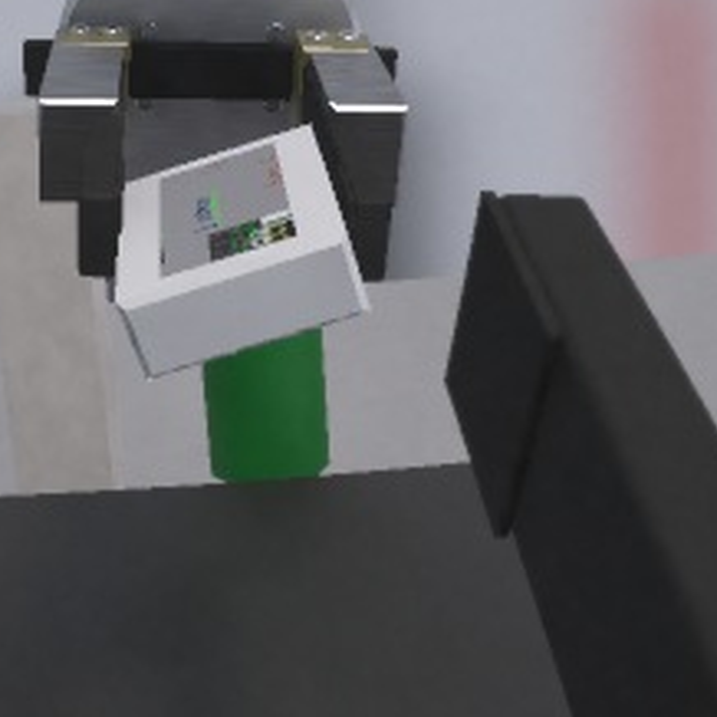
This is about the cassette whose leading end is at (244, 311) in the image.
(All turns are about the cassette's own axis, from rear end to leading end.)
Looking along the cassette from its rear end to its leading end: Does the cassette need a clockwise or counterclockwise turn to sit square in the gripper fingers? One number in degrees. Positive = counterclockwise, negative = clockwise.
20.3
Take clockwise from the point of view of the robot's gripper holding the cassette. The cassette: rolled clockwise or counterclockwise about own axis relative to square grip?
Clockwise
